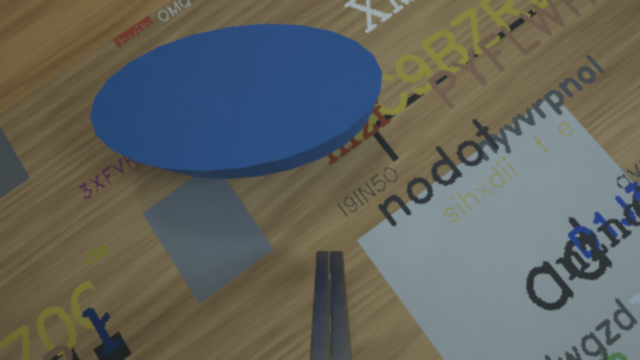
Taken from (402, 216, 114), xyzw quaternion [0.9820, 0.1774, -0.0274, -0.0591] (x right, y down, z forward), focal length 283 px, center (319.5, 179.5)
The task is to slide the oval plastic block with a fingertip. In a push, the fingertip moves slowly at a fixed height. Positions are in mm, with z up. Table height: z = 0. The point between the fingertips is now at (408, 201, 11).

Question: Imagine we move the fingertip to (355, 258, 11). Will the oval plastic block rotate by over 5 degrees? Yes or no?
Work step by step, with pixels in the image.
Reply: The push goes from (329, 263) to (255, 72).
In the image, it goes mostly up.
The center of mass is at (244, 106).
The push's line passes right of the center of mass.
Pushing up, right of the center of mass, turns it counterclockwise.
Answer: Yes
